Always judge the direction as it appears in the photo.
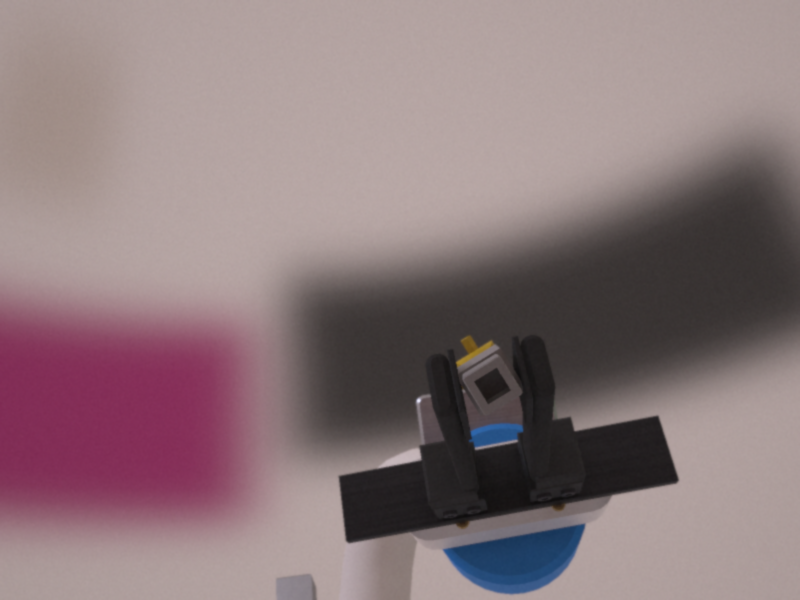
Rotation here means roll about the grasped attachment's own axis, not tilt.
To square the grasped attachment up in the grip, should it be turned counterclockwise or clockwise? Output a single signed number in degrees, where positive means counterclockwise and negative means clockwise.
-20
